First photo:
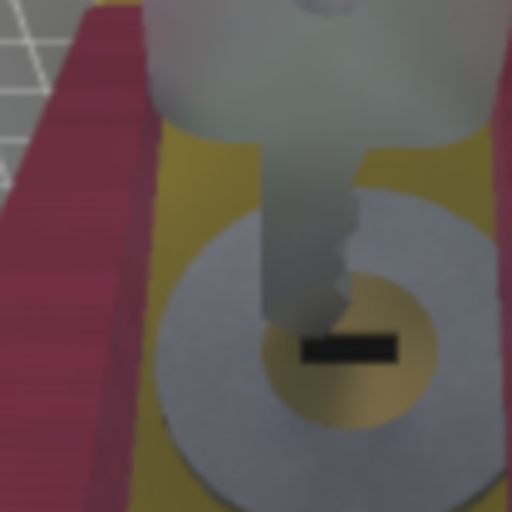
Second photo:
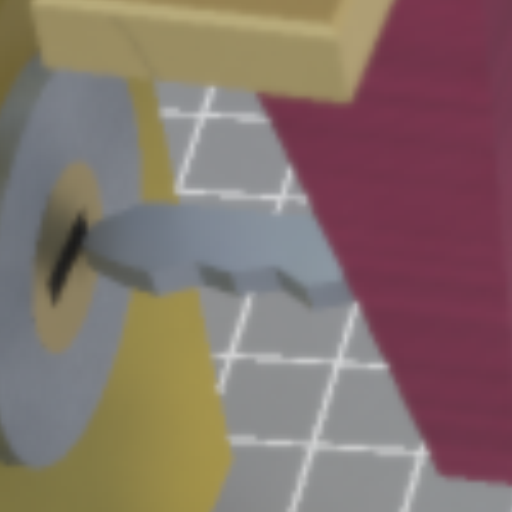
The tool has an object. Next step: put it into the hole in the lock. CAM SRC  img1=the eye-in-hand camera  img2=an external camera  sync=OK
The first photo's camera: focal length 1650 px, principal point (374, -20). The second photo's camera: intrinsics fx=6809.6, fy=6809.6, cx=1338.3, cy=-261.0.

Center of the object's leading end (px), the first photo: (309, 321)
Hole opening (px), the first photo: (349, 348)
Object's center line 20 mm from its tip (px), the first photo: (316, 191)
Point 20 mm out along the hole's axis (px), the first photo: (345, 191)
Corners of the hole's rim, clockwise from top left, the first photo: (300, 332), (399, 332), (399, 364), (299, 364)
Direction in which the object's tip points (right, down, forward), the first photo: [-0.06, 0.59, 0.81]
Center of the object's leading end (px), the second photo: (90, 245)
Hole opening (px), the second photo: (67, 257)
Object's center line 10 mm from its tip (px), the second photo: (226, 258)
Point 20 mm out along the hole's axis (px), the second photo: (353, 291)
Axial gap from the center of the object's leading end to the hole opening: 0.3 mm
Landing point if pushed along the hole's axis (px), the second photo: (86, 245)
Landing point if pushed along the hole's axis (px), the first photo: (309, 324)
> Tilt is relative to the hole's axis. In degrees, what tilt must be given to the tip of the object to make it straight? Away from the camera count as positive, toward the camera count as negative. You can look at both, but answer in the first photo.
-6°
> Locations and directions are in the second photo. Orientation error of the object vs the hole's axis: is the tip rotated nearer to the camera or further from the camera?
Further
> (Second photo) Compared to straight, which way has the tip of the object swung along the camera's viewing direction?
Away from the camera
